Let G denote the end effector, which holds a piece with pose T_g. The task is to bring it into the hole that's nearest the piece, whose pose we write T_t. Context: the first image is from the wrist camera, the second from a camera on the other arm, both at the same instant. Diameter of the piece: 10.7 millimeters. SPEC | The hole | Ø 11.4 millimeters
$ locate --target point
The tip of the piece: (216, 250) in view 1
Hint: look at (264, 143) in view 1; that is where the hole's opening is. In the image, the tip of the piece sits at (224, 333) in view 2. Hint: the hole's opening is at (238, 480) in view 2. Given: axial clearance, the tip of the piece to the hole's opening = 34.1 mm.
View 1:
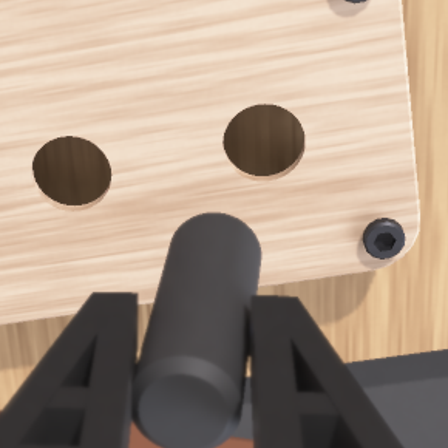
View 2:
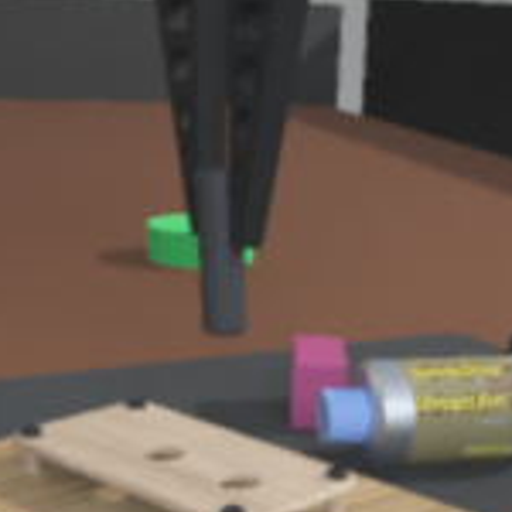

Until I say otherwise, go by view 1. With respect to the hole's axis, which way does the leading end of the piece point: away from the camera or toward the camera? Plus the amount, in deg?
Away, 1 deg
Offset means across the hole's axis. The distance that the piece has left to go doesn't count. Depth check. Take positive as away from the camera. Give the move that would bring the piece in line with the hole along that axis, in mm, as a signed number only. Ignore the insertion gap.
+1.0
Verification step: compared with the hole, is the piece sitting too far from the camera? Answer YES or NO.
NO
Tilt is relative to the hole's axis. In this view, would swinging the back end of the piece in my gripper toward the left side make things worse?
Yes
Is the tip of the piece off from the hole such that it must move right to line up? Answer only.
Yes
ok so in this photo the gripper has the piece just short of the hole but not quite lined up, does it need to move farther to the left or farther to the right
farther to the right
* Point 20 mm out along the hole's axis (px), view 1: (269, 203)
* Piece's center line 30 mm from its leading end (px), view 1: (188, 386)
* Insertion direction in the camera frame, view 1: [0.04, -0.52, 0.85]
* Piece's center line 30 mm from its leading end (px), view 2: (219, 192)
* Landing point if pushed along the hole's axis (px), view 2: (224, 472)
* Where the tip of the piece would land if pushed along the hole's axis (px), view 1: (215, 140)
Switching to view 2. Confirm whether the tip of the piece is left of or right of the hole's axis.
Left
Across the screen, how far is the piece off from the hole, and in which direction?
3.5 mm to the left
